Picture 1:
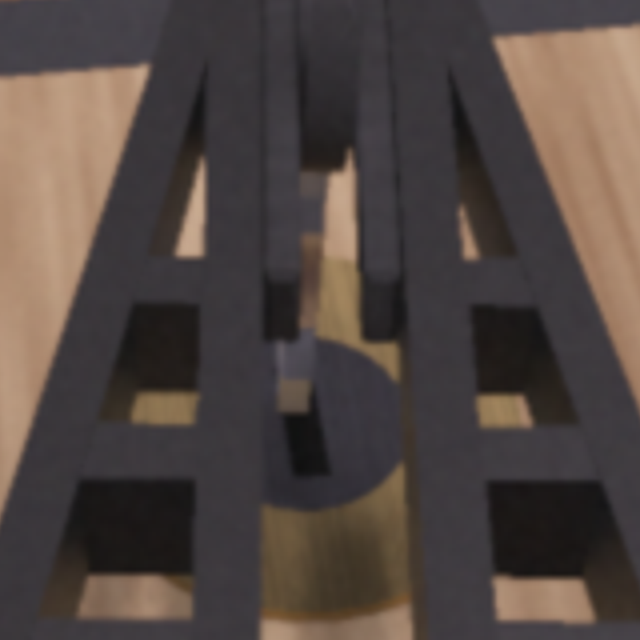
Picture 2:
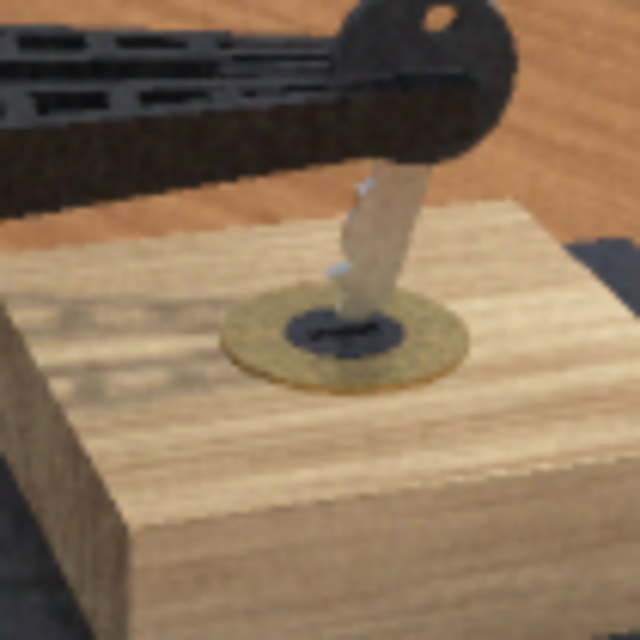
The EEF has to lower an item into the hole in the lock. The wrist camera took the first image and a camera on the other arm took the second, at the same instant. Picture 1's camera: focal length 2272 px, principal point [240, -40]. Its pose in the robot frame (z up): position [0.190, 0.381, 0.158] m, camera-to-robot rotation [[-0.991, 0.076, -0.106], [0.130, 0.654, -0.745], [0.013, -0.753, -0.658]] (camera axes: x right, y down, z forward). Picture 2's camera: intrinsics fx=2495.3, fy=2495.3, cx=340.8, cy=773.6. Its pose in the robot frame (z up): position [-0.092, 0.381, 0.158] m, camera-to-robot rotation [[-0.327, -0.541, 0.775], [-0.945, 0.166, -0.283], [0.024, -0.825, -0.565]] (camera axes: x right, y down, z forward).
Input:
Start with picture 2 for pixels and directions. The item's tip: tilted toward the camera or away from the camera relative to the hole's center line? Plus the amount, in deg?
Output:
Toward, 0.4°

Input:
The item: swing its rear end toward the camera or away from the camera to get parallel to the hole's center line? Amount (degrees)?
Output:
Toward, 0.4°

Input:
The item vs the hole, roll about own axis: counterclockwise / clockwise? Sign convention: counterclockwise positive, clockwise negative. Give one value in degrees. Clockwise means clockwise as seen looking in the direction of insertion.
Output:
-7.9

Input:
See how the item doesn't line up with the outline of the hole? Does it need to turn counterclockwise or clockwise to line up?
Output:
counterclockwise

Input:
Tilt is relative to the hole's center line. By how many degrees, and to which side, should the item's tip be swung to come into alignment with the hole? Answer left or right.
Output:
14.6 degrees, right

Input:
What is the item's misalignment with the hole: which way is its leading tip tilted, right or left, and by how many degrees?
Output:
Left, 14.6 degrees

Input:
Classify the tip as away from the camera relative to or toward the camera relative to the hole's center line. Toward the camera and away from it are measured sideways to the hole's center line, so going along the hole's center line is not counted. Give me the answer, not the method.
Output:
Away

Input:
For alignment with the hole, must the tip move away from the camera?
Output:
No
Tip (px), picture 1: [291, 399]
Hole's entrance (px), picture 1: [302, 420]
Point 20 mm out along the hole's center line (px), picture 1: [312, 224]
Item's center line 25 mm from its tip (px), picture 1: [319, 83]
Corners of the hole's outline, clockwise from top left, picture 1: [273, 367], [310, 364], [332, 475], [293, 479]
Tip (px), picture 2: [346, 315]
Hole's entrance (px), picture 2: [344, 332]
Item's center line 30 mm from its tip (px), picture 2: [419, 82]
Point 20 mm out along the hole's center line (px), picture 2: [349, 174]
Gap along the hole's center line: 1.8 mm
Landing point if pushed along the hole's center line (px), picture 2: [346, 329]
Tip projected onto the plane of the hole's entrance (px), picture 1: [291, 415]
